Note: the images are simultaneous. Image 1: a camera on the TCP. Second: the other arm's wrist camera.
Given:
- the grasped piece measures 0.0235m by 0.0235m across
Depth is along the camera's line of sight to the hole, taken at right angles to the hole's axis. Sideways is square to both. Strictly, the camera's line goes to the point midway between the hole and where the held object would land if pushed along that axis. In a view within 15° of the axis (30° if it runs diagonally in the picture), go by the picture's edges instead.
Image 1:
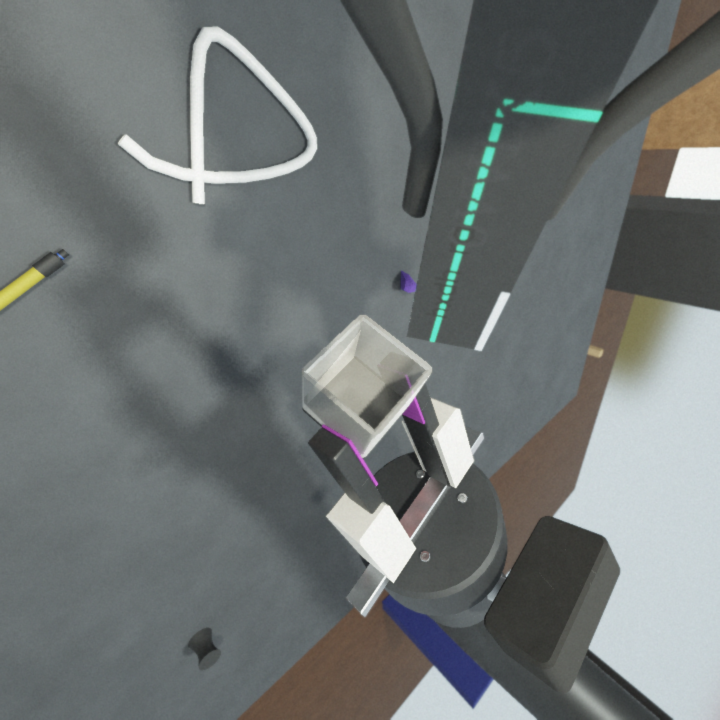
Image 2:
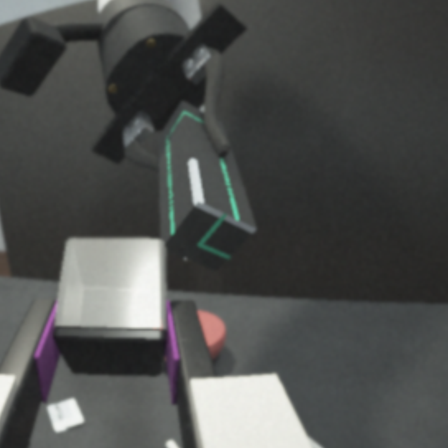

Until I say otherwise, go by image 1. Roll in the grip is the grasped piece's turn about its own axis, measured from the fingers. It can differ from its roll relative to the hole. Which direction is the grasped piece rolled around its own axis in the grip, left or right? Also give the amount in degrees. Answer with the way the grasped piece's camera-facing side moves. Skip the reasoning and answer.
11° left
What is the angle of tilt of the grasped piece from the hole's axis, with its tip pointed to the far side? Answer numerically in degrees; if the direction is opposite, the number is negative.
-2
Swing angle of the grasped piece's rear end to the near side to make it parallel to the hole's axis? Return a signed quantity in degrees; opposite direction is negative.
2
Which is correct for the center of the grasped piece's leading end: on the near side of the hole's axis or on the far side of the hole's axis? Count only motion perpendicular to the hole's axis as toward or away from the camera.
Far side
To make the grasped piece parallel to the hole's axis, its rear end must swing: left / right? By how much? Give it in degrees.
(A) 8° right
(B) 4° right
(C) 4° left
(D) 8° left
A
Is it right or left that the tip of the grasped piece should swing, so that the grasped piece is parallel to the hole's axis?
Left
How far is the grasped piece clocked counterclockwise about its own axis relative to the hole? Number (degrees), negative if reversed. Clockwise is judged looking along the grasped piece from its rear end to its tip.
27
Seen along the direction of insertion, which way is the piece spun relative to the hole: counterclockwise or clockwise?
It's spun counterclockwise.
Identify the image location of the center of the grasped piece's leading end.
(447, 315)
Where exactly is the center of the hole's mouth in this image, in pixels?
(368, 370)
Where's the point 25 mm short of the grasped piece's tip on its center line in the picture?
(466, 257)
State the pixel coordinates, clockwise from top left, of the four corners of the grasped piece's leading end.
(416, 283), (484, 295), (481, 350), (406, 336)
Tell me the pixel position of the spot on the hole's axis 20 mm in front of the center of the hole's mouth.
(379, 338)
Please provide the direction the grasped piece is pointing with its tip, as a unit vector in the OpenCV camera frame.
[-0.03, 0.54, 0.84]
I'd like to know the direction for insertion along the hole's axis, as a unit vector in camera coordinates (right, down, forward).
[-0.14, 0.45, 0.88]
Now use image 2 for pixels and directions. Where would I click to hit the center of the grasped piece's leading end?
(208, 239)
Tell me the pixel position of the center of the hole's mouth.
(117, 267)
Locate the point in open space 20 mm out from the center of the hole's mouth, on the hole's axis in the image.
(120, 222)
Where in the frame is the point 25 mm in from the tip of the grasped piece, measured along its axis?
(201, 195)
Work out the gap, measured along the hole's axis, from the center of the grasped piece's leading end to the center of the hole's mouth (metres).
0.0067
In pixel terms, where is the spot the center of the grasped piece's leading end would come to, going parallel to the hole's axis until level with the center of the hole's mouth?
(210, 255)
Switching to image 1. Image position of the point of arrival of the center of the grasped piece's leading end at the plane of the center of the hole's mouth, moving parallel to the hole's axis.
(440, 326)
